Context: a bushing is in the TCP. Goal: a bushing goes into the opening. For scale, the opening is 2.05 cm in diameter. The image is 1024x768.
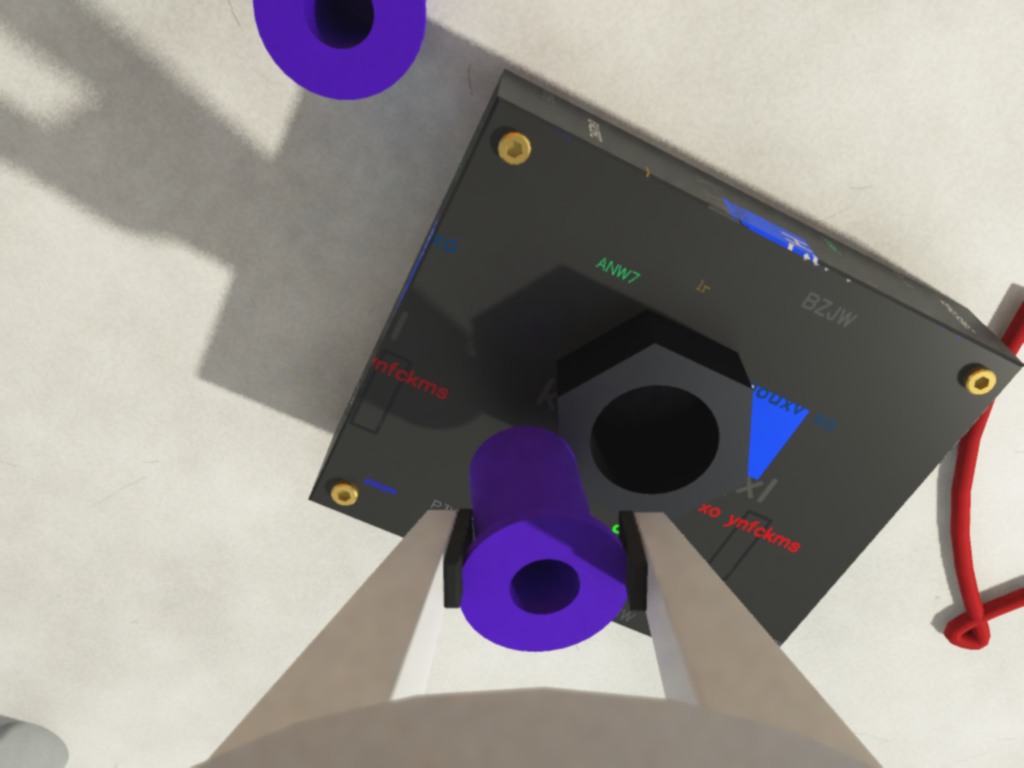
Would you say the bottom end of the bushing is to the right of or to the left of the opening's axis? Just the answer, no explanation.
Left

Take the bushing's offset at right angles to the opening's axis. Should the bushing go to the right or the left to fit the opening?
It should go to the right.

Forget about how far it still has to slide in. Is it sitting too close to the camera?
No

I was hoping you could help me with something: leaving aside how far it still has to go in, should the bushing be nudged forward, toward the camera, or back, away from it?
forward

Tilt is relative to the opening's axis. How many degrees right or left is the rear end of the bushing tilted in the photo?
8° right.

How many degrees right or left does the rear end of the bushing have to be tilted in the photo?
8° left.
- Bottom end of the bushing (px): (522, 472)
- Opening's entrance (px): (654, 441)
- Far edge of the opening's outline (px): (656, 494)
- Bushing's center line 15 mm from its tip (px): (533, 529)
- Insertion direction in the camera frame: [0.03, -0.47, 0.88]
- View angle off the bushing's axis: 35 degrees
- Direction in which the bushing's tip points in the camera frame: [-0.10, -0.47, 0.88]
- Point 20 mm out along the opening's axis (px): (669, 518)
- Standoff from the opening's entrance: 1 mm
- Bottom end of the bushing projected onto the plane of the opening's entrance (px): (522, 467)
